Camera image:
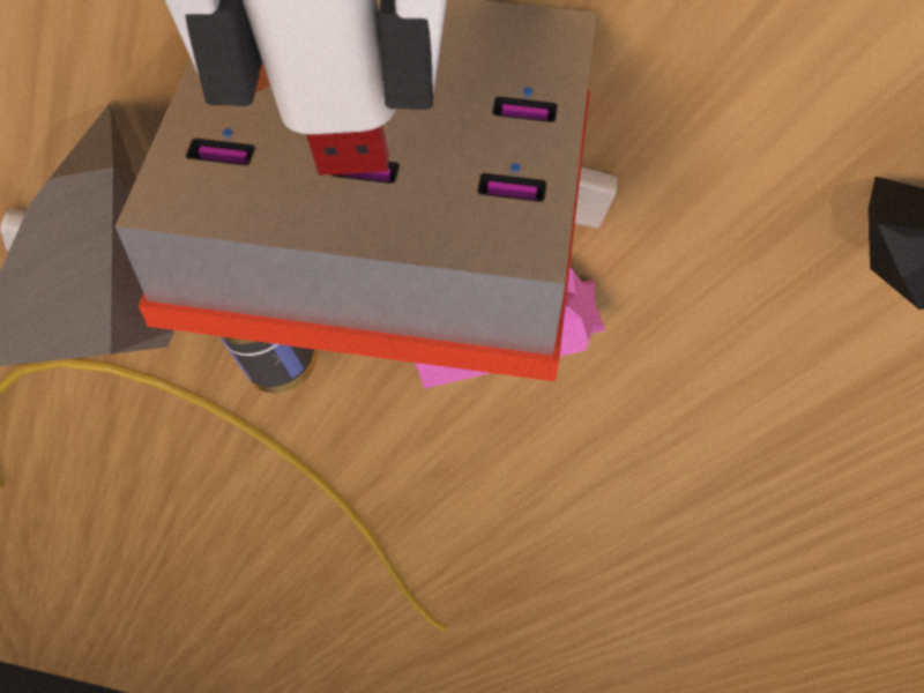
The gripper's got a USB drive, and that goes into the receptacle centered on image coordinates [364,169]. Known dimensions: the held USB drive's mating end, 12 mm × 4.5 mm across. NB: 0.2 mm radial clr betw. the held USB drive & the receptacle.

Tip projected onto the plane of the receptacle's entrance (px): (362, 241)
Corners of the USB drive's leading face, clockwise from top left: (321, 157), (389, 153), (387, 172), (318, 176)
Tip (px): (354, 165)

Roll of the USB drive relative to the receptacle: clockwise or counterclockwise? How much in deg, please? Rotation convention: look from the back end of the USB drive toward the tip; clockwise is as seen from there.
7° counterclockwise

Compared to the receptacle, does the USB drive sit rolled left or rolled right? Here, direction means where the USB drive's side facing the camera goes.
Right

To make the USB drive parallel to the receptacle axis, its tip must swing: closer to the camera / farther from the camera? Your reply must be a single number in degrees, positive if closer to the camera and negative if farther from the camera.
-2

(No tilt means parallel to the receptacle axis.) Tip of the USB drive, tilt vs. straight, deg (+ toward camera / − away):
2°

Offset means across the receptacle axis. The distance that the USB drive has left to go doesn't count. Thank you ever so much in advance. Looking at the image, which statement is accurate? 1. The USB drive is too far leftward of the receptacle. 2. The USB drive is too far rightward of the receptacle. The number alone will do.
1

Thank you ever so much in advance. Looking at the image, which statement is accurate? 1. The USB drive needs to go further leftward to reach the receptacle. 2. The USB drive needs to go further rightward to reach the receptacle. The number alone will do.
2

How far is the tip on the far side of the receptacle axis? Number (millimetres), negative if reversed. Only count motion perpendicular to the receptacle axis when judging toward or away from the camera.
-18

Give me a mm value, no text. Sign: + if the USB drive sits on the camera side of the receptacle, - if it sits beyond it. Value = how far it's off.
18
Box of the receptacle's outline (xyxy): [331, 156, 397, 182]

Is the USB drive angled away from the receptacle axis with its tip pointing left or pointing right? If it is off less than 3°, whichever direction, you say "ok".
Right
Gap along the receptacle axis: 21 mm

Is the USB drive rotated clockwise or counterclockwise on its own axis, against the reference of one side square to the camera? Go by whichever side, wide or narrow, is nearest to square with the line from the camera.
Clockwise
